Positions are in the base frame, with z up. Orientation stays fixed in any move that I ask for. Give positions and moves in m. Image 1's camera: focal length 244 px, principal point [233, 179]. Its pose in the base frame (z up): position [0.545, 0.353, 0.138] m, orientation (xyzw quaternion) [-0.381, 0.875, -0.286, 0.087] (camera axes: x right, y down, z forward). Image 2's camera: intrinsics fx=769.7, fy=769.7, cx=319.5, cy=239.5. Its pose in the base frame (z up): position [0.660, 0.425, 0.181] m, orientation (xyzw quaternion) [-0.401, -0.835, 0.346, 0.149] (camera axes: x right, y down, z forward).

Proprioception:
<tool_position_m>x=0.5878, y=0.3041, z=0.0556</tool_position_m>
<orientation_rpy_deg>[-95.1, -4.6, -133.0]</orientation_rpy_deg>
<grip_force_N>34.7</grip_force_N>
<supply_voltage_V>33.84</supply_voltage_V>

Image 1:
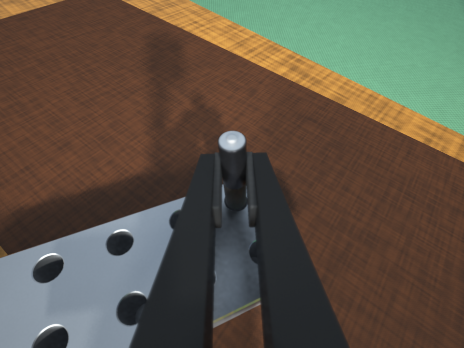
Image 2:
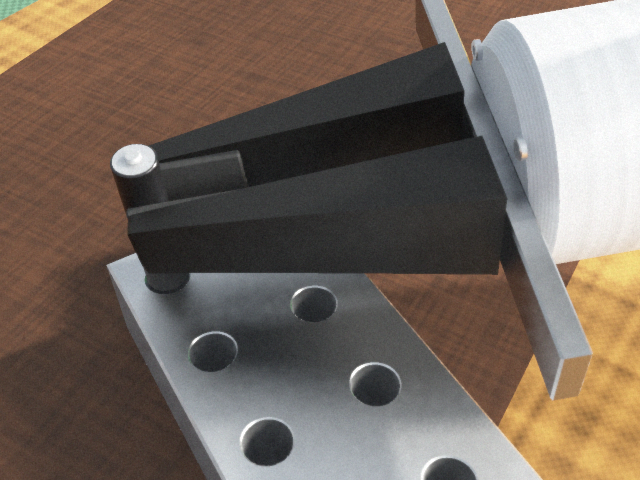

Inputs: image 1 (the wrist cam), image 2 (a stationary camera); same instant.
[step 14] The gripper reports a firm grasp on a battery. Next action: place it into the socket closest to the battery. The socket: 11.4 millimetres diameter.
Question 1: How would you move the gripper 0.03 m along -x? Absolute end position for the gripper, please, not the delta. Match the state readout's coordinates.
x=0.5578, y=0.3041, z=0.0556

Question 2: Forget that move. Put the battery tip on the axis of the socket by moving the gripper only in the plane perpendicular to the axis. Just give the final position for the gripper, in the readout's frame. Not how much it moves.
x=0.5877, y=0.3040, z=0.0556
